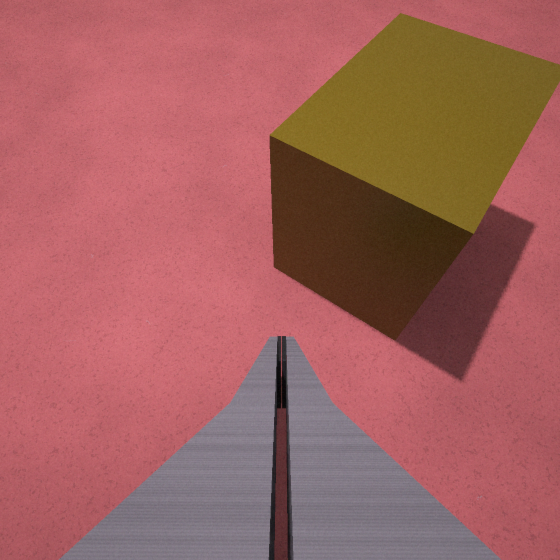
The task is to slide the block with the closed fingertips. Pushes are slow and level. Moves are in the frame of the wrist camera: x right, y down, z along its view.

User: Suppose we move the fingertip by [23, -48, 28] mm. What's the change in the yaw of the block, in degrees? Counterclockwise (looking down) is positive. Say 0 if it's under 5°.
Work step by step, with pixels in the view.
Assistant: The push goes from [281, 358] to [338, 224].
In the view, it goes mostly up.
The center of mass is at [397, 182]. Projected to the push's height, it's at [384, 217].
The push's line passes left of the center of mass.
Pushing up, left of the center of mass, turns it clockwise.
Answer: -18
